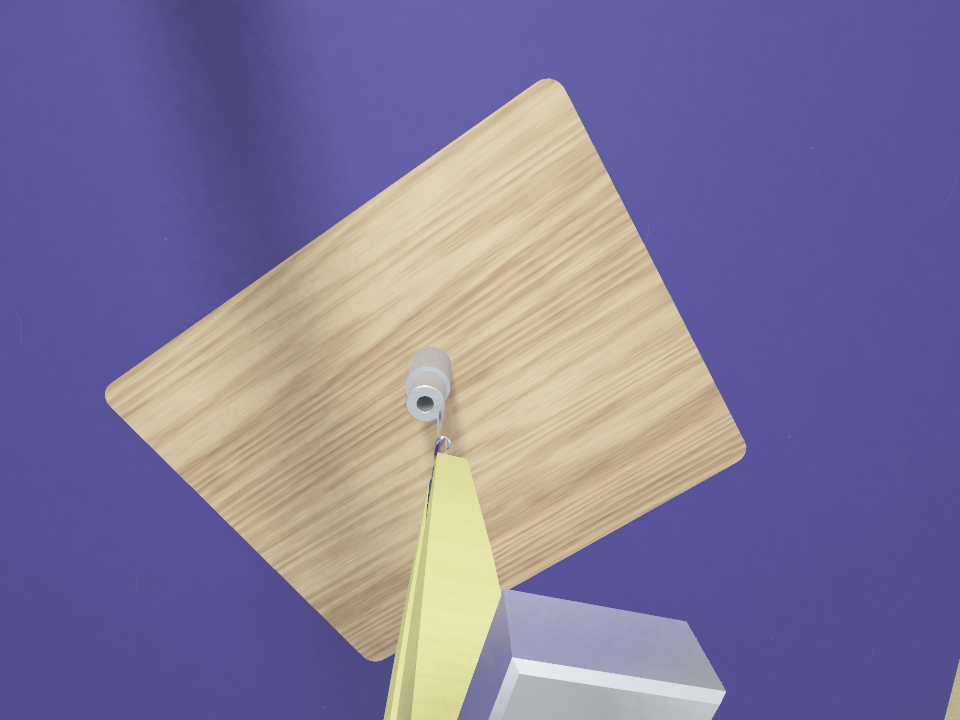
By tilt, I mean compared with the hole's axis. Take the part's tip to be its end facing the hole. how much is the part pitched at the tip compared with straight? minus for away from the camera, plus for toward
-2.2°
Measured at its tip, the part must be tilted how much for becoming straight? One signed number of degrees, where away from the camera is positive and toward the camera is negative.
-2.2°
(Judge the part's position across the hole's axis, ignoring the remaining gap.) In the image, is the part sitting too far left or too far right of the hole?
Right
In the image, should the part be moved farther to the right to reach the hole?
No
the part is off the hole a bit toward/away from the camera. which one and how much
away, 1.0 mm
